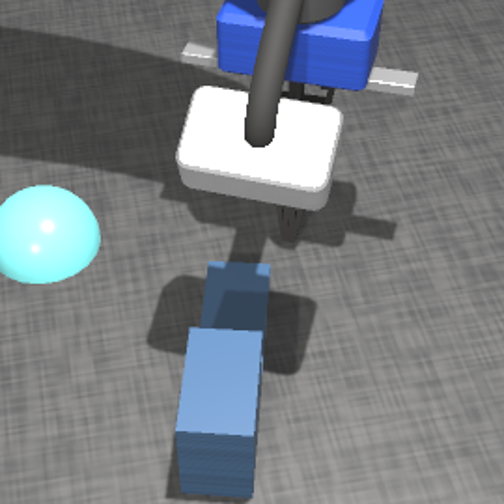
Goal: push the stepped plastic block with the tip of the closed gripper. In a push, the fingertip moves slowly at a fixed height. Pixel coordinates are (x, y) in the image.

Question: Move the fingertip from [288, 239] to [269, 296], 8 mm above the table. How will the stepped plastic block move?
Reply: It slides along with almost no turn.
